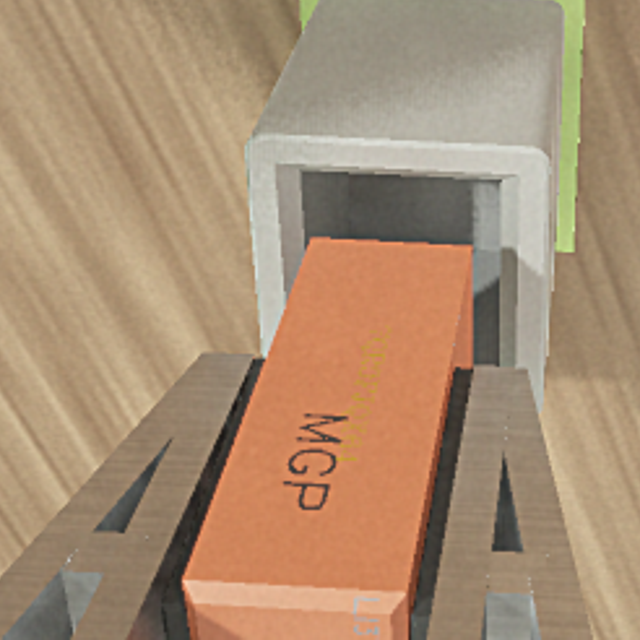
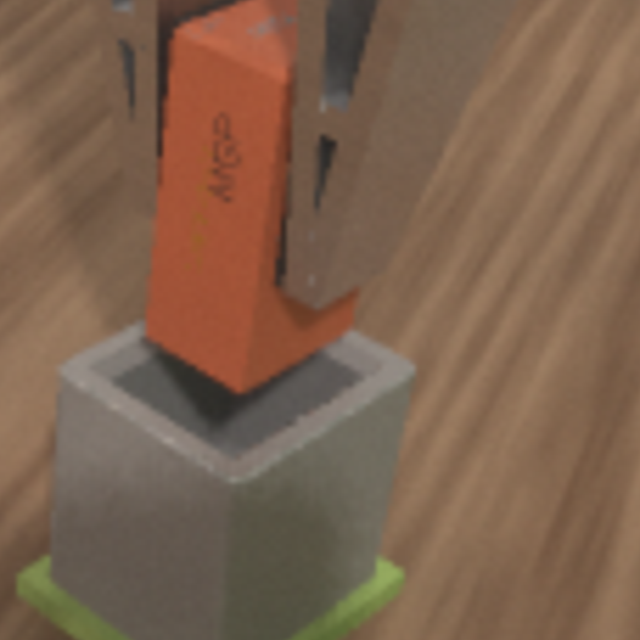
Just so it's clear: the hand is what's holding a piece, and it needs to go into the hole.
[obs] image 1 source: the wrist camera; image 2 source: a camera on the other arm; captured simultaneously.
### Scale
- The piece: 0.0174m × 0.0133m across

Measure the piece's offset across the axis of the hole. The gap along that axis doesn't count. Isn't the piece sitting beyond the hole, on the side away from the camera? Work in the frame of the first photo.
Yes
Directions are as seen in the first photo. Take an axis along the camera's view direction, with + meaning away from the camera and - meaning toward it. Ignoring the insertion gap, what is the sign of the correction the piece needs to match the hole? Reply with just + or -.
-
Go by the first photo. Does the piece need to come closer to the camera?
Yes.
